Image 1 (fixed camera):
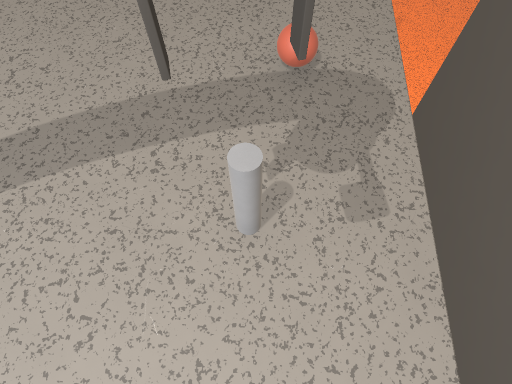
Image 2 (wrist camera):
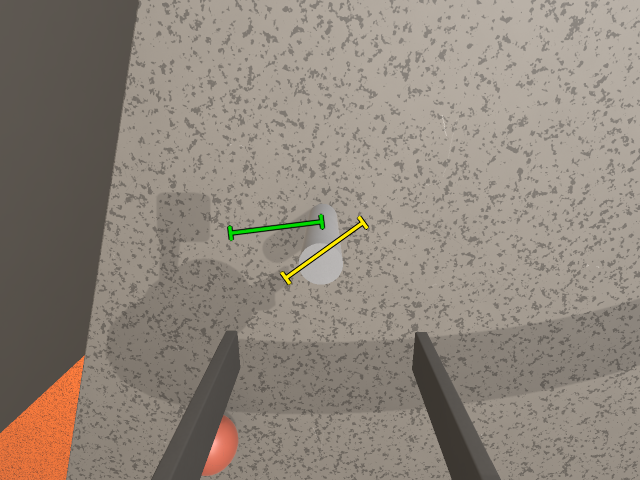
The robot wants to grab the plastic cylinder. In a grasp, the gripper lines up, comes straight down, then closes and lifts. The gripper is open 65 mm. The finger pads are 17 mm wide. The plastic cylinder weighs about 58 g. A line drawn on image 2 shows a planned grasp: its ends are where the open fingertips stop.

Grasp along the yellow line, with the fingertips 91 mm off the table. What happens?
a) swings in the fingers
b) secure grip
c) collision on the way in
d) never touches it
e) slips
b
